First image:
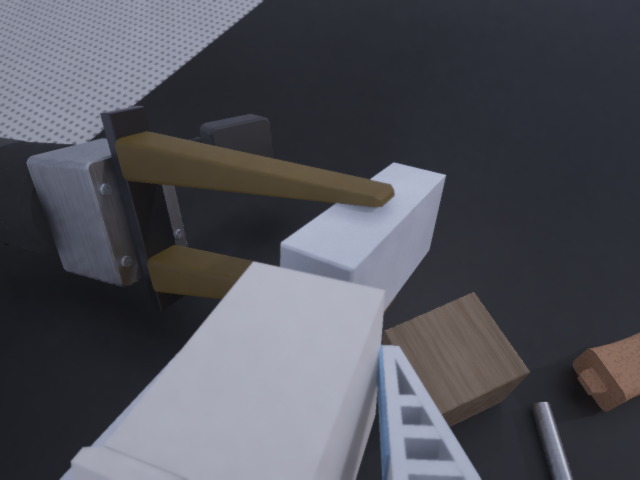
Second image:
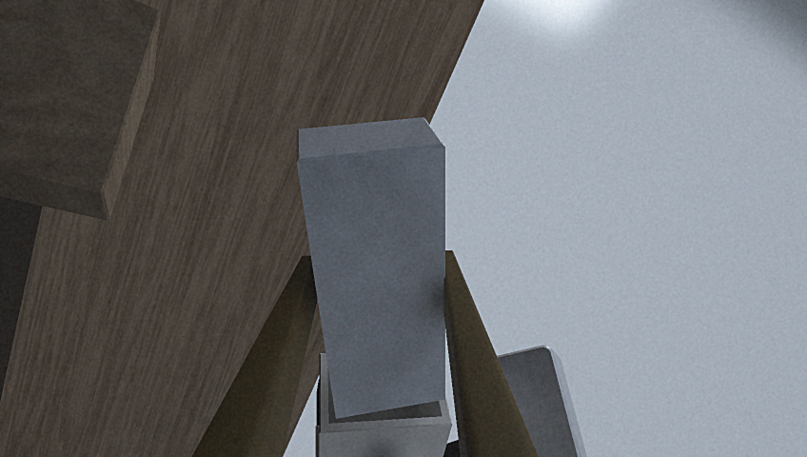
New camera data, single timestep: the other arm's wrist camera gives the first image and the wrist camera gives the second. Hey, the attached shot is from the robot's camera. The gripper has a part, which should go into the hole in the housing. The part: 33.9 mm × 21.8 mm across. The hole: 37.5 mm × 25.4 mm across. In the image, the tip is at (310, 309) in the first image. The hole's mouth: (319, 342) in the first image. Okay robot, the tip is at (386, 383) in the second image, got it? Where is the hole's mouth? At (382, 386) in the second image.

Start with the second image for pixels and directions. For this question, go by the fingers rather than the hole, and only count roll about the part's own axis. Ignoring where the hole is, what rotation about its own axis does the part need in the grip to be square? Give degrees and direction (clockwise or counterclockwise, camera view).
10° clockwise
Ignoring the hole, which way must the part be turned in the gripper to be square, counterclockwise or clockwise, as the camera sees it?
It must be turned clockwise in the gripper.
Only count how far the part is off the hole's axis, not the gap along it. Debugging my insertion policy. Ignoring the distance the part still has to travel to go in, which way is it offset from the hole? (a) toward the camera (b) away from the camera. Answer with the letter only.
a
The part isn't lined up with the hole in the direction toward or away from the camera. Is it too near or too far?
Too near
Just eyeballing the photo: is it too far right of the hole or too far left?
It's too far right.
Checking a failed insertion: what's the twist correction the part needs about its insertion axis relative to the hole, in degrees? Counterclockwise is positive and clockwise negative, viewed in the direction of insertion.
-3°
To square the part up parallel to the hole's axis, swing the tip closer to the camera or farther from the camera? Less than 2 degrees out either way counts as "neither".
farther
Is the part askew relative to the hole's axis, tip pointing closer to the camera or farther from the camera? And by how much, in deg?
7 degrees closer
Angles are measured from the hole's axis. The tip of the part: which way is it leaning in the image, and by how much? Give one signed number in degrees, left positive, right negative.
-9°
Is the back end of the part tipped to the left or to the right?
left
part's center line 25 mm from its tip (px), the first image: (350, 268)
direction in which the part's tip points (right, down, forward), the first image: [-0.49, 0.39, -0.78]
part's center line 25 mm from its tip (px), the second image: (381, 324)
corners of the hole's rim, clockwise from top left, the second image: (327, 358), (429, 354), (442, 416), (328, 423)
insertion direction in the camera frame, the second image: [-0.10, 0.79, 0.60]
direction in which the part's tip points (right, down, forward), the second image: [0.04, 0.87, 0.49]
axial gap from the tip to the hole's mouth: 10.8 mm
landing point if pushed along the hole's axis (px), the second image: (383, 403)
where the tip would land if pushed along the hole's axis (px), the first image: (295, 336)
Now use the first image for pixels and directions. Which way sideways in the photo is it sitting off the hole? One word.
left
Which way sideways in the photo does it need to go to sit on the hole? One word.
right
